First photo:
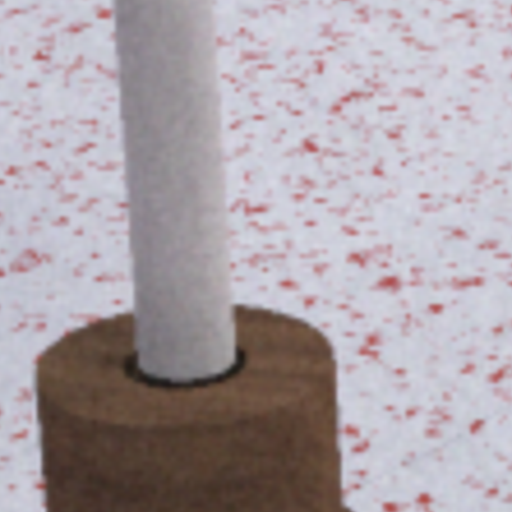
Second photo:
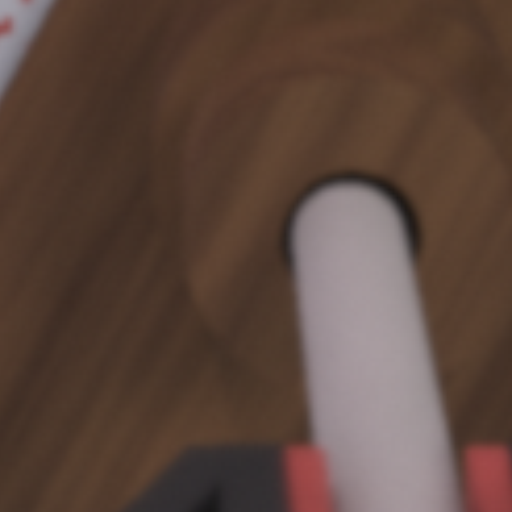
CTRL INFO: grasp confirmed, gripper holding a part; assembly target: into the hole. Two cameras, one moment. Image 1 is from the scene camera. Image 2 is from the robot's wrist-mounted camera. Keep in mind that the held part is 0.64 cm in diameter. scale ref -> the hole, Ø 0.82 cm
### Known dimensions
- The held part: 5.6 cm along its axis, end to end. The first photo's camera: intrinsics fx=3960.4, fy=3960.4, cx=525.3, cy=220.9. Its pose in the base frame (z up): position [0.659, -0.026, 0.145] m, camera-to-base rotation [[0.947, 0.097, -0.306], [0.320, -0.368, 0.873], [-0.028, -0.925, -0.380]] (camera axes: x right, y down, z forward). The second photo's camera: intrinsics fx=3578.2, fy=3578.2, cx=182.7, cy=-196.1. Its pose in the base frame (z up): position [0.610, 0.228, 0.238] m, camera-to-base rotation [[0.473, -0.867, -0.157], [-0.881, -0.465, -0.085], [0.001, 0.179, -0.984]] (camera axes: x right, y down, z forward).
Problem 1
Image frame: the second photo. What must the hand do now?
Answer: It's lined up and straight, so slide it straight in.
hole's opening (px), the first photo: (185, 363)
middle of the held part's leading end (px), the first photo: (187, 359)
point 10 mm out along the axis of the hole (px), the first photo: (175, 222)
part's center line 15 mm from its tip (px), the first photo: (173, 146)
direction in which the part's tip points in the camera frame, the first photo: [0.03, 0.92, 0.38]
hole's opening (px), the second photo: (351, 239)
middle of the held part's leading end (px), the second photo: (348, 237)
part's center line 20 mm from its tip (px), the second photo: (366, 350)
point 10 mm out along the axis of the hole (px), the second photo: (360, 293)
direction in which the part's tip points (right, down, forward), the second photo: [0.00, -0.18, 0.98]
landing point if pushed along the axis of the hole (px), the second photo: (348, 236)
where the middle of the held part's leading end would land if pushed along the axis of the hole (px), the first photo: (187, 361)
